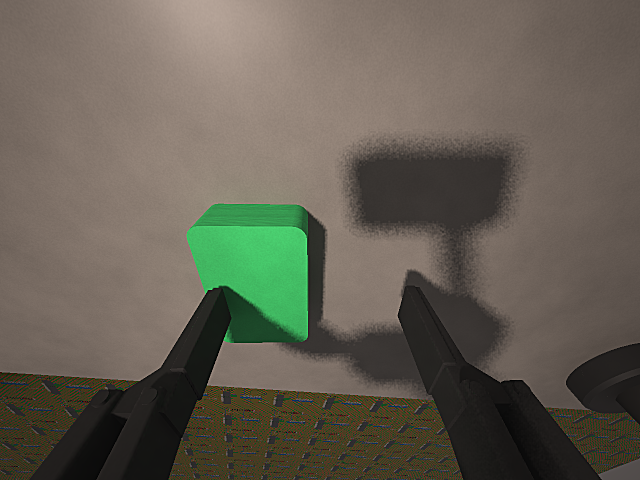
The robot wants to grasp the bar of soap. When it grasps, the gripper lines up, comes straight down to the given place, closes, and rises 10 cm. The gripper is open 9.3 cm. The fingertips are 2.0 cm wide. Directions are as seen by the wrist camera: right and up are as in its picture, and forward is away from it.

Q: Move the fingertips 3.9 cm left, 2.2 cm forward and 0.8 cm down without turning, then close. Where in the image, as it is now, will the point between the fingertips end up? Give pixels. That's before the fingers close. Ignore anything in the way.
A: [255, 306]

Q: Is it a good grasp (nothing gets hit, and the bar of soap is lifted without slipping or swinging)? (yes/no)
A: yes

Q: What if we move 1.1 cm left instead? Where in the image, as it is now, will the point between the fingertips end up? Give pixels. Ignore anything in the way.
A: [293, 302]

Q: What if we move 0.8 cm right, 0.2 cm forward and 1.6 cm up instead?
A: [329, 271]

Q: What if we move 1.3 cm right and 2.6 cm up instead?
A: [339, 254]
